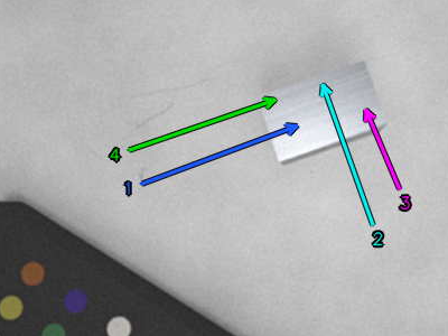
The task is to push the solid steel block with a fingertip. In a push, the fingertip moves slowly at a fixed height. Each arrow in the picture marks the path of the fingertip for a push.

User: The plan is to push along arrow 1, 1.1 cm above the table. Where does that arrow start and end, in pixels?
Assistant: From [142, 183] to [296, 126]

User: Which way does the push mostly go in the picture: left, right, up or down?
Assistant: right

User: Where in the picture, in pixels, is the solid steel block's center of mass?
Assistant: [322, 115]

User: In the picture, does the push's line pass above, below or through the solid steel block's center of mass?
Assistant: Through it

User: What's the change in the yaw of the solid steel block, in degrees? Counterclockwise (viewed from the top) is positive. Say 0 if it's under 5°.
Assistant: 0
